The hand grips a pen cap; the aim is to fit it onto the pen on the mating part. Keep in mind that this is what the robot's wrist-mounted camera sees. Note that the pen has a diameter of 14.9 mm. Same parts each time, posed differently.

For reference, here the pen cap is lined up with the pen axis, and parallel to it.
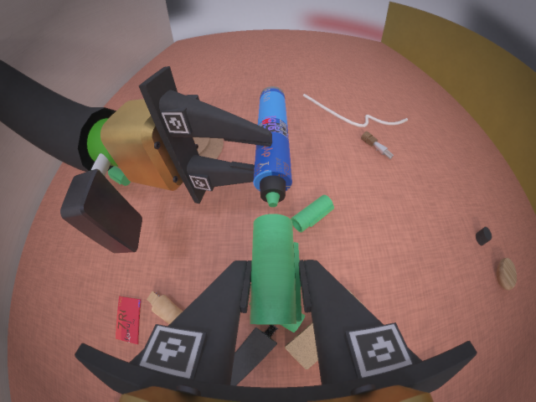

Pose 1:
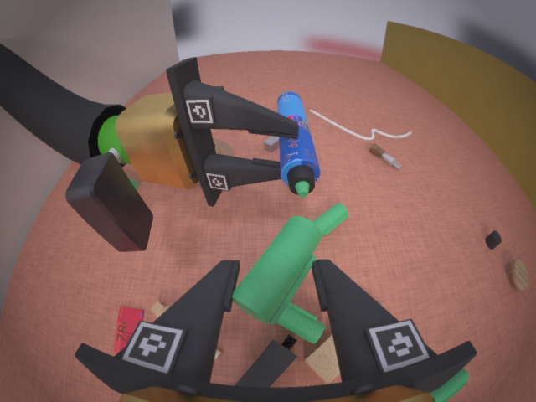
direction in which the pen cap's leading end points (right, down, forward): [0.54, -0.64, 0.54]

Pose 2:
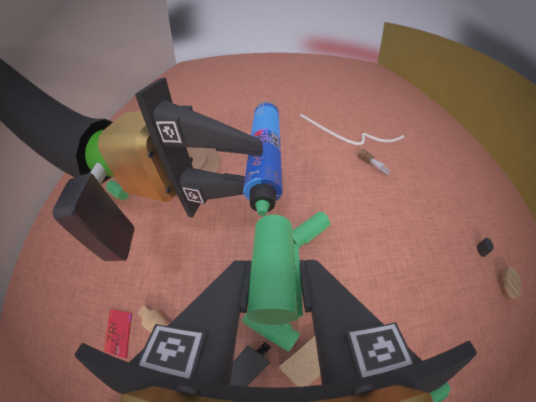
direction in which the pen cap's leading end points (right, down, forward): [0.02, -0.65, 0.76]
